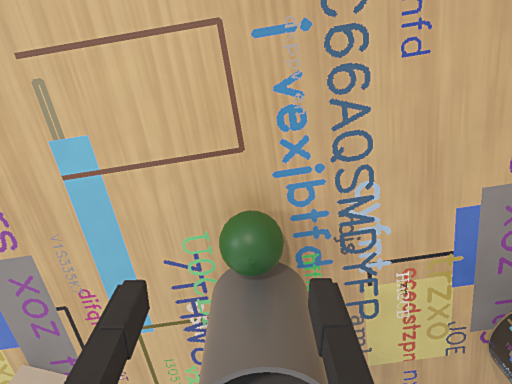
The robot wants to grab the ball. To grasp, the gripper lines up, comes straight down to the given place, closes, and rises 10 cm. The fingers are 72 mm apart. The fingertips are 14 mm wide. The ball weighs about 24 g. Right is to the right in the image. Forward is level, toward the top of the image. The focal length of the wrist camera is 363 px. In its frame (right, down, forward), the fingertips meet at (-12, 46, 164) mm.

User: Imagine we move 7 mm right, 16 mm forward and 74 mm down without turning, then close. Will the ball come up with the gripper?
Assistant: No

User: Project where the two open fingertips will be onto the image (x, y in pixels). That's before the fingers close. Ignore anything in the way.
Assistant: (187, 198) and (303, 197)

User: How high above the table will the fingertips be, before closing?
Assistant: 23 mm
